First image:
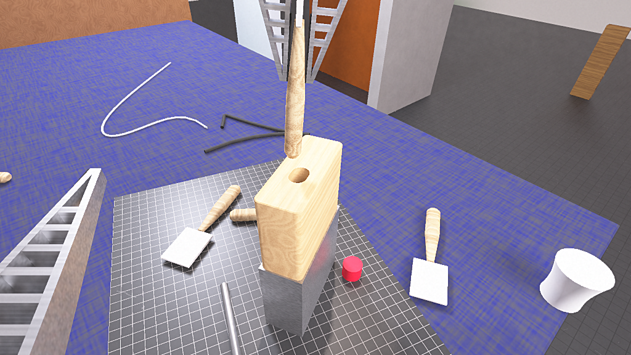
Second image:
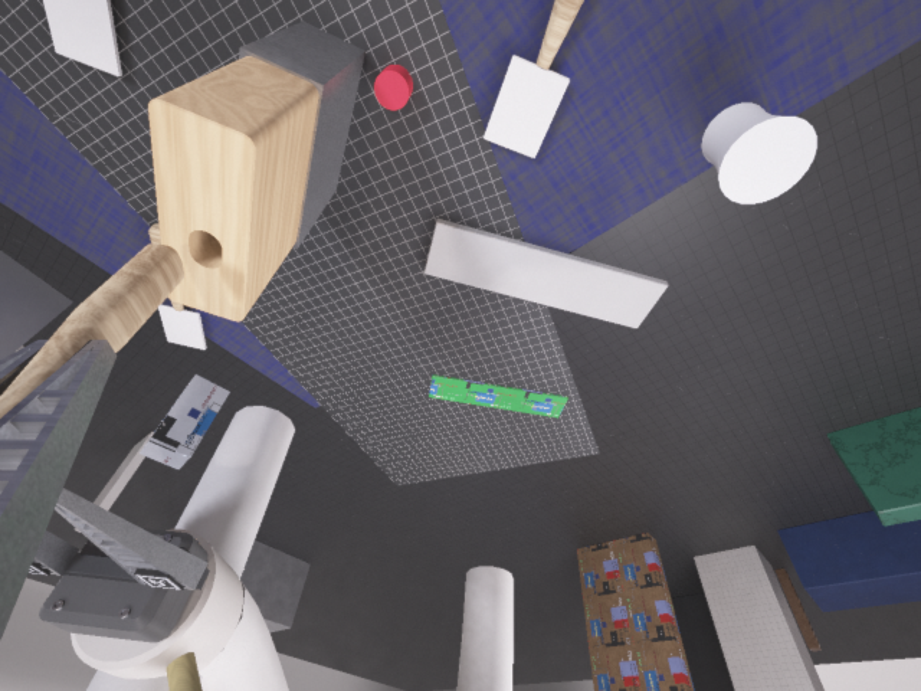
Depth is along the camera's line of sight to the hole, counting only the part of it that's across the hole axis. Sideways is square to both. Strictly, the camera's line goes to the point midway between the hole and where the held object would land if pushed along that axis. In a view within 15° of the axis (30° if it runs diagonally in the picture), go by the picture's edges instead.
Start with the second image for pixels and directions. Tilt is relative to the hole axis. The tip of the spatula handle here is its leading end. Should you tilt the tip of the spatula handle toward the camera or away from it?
toward

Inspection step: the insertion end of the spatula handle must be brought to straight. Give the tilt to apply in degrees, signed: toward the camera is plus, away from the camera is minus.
4°

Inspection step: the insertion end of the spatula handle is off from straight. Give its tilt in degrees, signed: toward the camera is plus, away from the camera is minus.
-4°

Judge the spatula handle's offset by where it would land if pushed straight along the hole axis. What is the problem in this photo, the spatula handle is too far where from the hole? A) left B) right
A

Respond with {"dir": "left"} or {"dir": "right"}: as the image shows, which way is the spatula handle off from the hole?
{"dir": "left"}

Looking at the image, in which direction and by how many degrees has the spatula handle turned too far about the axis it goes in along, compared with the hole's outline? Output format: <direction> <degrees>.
counterclockwise 22
